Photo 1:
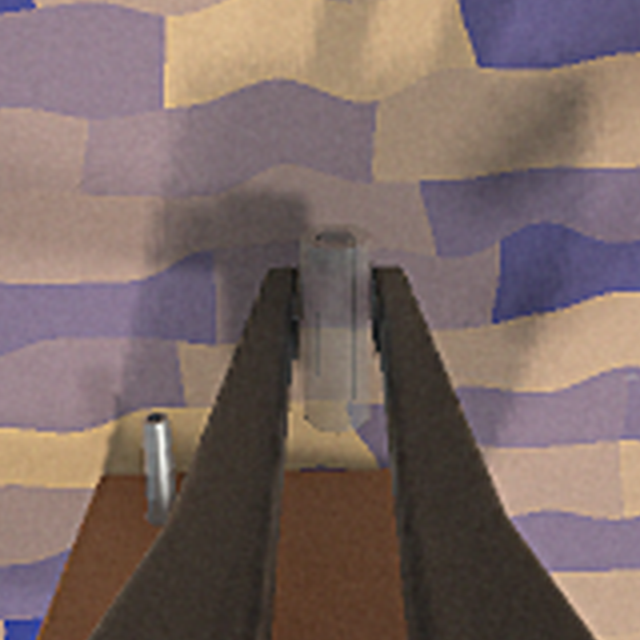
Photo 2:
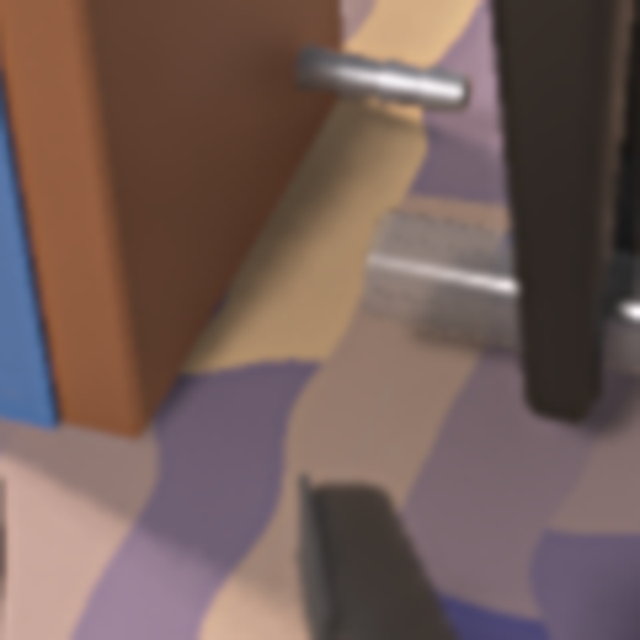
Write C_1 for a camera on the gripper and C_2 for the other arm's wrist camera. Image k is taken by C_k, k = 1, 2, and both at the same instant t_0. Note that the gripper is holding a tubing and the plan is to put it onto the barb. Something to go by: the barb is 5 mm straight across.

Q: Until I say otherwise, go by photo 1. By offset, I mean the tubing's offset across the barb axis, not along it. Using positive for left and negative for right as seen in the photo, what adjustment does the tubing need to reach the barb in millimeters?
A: +28.2 mm
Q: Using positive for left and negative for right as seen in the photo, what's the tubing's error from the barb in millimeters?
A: -28.2 mm
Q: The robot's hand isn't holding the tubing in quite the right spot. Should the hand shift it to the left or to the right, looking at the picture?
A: It should shift it to the left.
